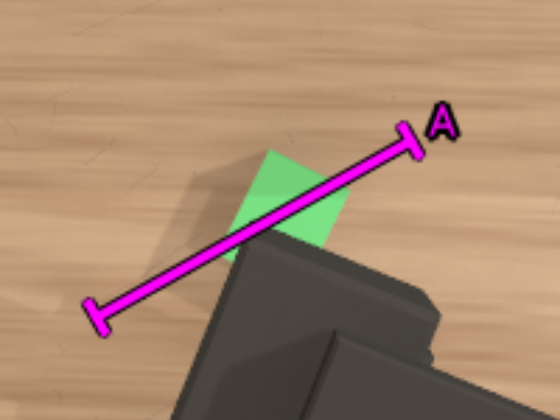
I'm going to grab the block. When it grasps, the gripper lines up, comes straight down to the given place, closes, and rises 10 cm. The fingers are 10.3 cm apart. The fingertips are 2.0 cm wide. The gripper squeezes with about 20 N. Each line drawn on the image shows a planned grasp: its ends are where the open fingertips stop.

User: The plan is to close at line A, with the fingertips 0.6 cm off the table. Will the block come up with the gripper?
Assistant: Yes
